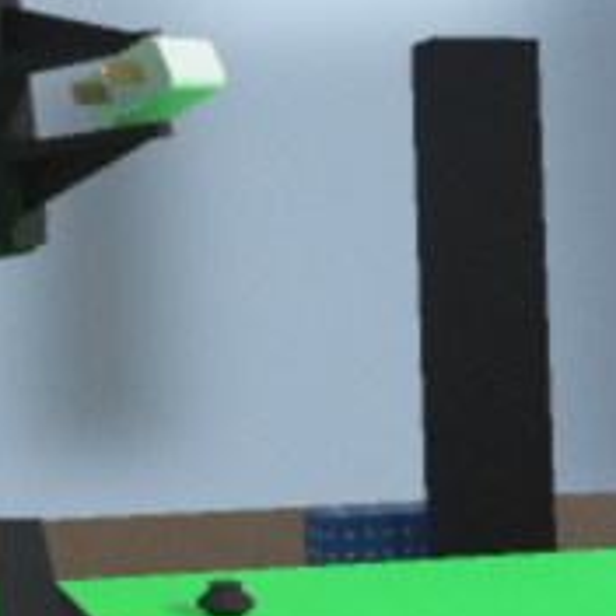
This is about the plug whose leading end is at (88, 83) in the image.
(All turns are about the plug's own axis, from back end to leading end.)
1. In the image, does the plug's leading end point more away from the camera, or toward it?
Toward
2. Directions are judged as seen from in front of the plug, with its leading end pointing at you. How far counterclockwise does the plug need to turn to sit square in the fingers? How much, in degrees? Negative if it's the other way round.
-19
